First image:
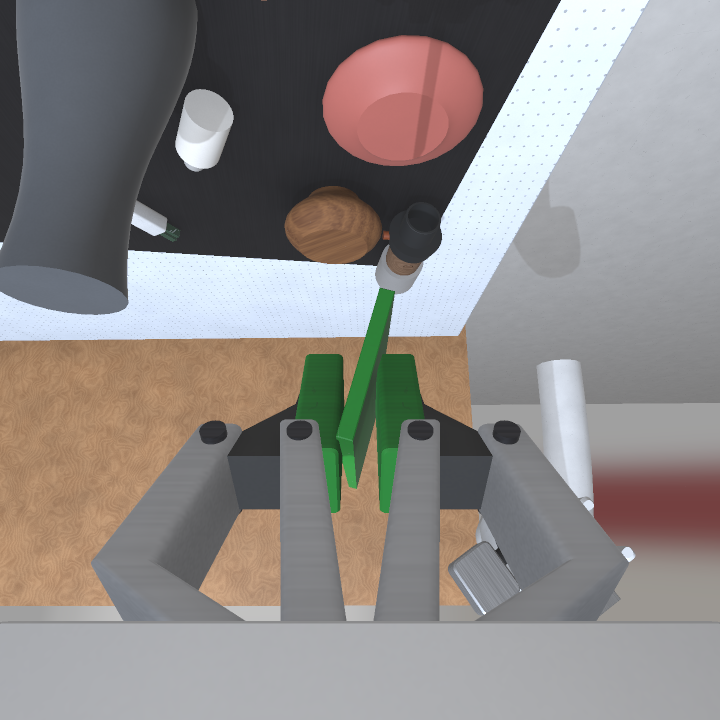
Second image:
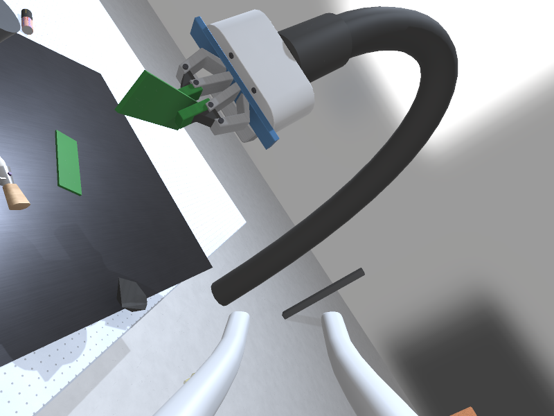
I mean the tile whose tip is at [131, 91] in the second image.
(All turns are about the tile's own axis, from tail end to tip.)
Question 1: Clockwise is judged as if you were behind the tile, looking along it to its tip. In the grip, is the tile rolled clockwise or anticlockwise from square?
Clockwise
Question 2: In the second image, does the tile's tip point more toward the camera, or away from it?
Toward
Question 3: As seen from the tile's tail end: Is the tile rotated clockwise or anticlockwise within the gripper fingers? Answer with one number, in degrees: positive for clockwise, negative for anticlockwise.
15
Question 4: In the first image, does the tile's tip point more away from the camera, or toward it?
Away
